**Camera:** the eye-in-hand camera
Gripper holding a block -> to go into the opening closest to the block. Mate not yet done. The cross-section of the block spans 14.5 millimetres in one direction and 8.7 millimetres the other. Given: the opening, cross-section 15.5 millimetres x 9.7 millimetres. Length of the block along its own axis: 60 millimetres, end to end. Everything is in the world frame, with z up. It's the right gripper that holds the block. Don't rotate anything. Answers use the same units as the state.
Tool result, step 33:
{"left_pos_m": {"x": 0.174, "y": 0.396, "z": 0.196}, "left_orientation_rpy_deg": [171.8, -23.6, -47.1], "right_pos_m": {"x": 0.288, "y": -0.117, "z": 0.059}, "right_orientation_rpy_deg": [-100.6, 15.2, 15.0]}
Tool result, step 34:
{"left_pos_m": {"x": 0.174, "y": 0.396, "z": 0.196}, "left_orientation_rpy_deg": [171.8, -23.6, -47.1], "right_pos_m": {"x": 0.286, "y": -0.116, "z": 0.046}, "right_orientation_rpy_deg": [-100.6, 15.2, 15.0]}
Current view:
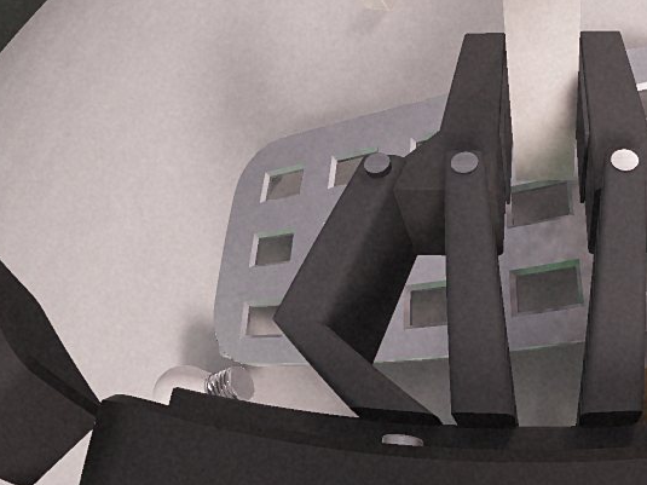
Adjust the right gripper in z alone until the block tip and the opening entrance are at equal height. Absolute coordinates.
{"x": 0.286, "y": -0.116, "z": 0.041}
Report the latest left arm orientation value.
[171.8, -23.6, -47.1]
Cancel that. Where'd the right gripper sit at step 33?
{"x": 0.288, "y": -0.117, "z": 0.059}
